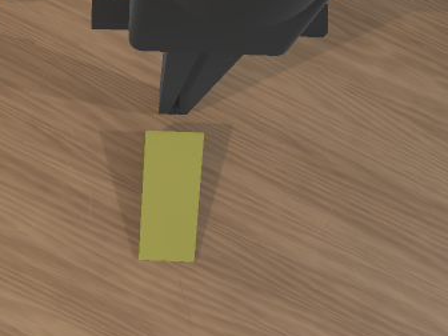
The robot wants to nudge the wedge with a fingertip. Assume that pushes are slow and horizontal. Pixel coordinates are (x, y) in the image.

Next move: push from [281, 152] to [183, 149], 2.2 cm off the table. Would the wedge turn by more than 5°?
Yes
